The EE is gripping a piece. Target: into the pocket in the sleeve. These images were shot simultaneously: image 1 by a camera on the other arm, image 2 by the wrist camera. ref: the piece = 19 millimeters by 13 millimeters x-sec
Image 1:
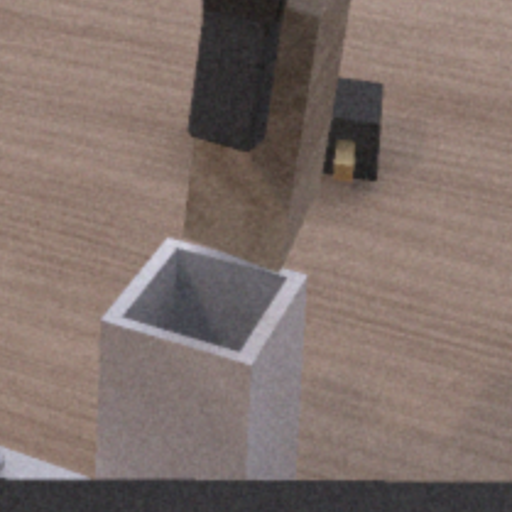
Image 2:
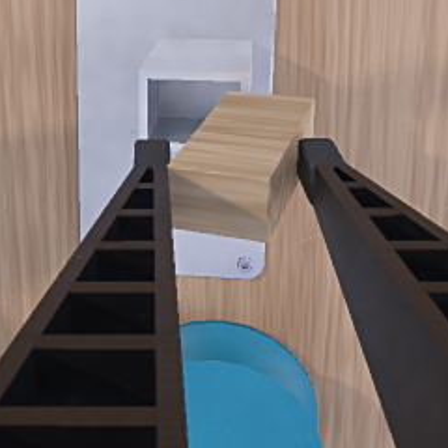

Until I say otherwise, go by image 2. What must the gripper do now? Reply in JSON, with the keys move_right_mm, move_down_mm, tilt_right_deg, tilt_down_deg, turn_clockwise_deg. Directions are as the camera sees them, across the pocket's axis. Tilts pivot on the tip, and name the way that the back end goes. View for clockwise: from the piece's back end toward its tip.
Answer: {"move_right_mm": -17.4, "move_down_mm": -0.5, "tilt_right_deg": 14, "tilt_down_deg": -8, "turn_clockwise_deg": 0}

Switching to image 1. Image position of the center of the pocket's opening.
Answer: [206, 296]

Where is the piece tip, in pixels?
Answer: [252, 212]

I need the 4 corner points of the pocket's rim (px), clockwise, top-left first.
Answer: [177, 247], [288, 277], [239, 352], [121, 317]

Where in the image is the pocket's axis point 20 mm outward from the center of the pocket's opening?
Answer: [213, 150]

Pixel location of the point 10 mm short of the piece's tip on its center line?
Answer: [260, 155]

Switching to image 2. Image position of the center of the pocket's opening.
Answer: [193, 112]

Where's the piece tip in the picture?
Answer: [270, 122]

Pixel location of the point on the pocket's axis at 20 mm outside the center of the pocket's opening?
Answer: [185, 135]

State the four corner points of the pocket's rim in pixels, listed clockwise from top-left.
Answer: [147, 78], [240, 81], [238, 145], [147, 141]

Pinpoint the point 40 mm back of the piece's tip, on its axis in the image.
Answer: [218, 202]

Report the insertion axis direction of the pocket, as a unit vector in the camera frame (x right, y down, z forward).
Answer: [0.14, -0.28, 0.95]

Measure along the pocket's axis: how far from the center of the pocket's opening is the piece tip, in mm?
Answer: 4.3 mm

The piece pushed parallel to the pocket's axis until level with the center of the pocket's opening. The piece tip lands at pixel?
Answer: [270, 117]

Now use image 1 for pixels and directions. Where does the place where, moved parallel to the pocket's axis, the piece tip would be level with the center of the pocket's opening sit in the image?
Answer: [250, 241]

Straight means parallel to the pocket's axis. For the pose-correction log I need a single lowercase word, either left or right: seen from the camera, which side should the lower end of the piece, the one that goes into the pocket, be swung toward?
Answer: right
